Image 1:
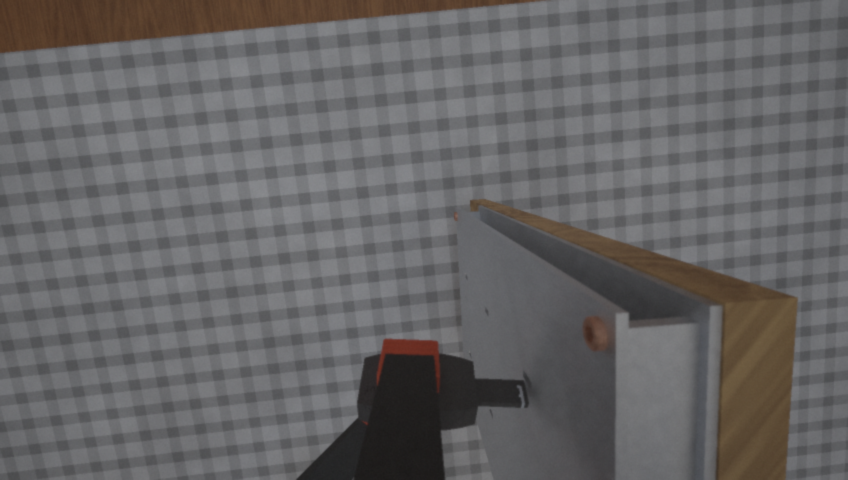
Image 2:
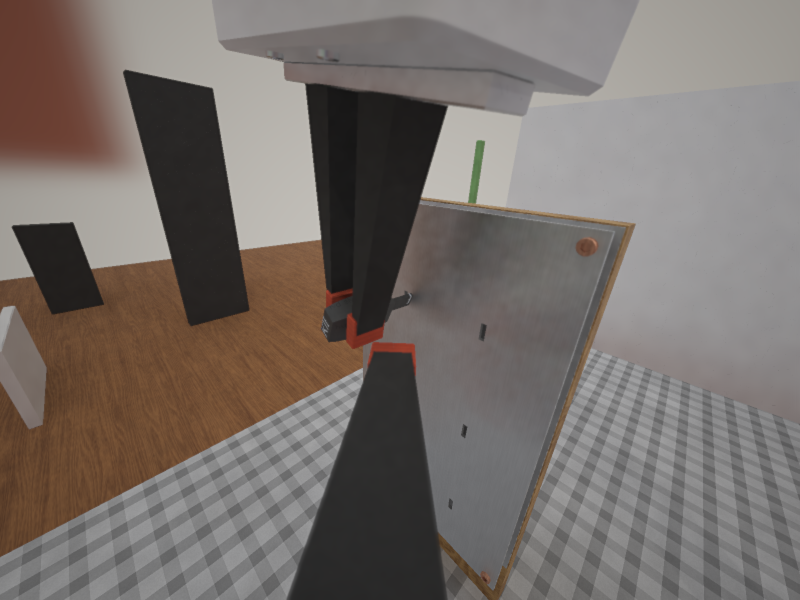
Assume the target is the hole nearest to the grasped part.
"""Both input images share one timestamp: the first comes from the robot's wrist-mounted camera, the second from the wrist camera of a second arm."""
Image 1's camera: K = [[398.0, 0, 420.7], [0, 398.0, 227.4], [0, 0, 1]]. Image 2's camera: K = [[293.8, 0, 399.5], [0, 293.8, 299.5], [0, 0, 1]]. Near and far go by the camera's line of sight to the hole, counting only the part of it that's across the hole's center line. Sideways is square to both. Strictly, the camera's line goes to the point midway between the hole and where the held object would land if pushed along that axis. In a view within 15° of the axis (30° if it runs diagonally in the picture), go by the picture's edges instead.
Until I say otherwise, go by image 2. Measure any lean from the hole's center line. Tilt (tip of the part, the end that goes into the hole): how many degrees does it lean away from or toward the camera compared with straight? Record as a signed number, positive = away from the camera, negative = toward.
-6.4°
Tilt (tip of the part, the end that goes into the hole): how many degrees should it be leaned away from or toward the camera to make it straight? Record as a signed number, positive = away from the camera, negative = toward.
6.4°
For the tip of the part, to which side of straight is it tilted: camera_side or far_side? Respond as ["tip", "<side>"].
["tip", "camera_side"]
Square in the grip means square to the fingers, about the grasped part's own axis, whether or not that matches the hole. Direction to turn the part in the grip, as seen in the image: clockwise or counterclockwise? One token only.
counterclockwise
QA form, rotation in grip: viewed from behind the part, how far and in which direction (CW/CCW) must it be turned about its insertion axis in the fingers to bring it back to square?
15.4° CCW
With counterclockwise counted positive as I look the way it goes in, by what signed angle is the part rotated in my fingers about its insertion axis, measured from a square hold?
-15.4°
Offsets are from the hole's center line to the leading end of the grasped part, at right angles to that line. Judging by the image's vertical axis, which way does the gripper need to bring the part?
Up
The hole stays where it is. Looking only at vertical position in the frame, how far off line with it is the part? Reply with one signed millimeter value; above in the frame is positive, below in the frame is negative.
-1.1 mm
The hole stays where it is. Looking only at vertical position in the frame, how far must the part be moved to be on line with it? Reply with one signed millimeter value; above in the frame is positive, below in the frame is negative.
+1.1 mm
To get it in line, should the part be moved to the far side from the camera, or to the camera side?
To the far side from the camera, 3.9 mm.
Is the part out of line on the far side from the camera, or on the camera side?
On the camera side, 3.9 mm.
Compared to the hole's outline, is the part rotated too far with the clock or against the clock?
with
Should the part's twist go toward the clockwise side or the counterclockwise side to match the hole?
counterclockwise
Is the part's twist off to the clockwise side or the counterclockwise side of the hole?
clockwise
